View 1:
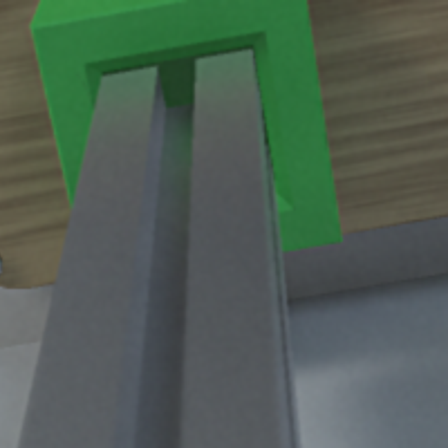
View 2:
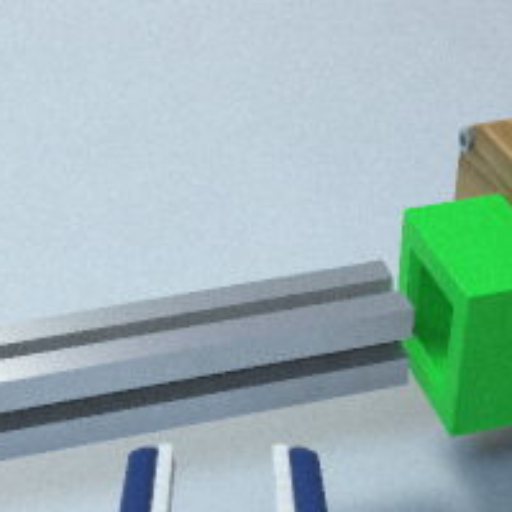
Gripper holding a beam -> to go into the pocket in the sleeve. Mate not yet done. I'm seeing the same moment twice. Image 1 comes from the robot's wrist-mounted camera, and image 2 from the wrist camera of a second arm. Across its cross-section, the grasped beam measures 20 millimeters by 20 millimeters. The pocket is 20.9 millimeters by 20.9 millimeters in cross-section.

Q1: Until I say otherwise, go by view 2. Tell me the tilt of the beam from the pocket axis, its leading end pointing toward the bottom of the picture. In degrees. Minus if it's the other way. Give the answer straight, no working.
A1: 0
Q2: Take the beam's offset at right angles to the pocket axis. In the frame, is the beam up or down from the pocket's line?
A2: It's up from the line in the frame.
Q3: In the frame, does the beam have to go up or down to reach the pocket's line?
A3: It has to go down in the frame.
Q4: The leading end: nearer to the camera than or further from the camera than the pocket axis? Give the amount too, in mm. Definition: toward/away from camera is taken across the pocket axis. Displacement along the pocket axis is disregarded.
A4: Nearer, 1.6 mm
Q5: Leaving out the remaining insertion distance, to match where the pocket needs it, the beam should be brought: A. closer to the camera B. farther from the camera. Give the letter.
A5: B
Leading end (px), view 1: [190, 137]
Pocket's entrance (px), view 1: [191, 138]
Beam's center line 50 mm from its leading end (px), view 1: [185, 261]
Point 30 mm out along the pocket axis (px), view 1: [188, 203]
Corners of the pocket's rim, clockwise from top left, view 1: [101, 75], [253, 48], [278, 198], [131, 223]
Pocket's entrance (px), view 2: [426, 322]
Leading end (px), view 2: [394, 322]
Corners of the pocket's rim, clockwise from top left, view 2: [413, 258], [448, 309], [439, 387], [406, 334]
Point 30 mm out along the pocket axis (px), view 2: [297, 345]
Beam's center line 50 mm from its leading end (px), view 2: [173, 361]
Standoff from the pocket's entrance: 7.7 mm
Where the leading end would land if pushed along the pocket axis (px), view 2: [427, 316]
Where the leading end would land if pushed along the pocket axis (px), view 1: [191, 122]
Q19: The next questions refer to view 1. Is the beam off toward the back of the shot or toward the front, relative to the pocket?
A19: Toward the front
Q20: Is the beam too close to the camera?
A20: Yes.
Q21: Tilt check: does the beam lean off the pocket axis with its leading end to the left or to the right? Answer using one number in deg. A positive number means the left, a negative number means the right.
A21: 0
